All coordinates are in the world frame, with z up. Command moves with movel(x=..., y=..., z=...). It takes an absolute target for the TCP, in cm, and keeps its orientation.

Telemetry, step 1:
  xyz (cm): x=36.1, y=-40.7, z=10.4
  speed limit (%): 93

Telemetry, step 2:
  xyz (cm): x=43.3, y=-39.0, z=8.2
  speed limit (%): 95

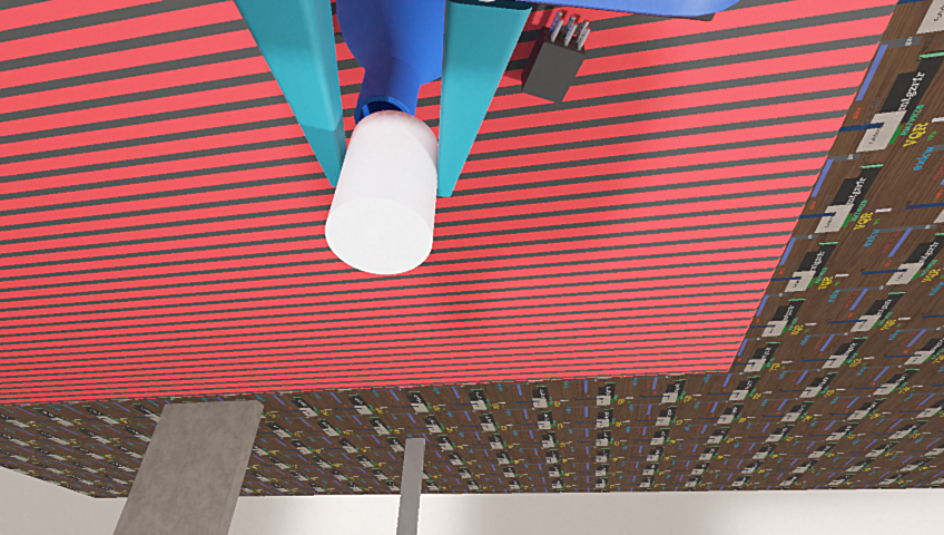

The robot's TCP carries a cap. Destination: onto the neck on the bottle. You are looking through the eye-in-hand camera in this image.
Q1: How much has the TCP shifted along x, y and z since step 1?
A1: x=7.2, y=1.7, z=-2.2
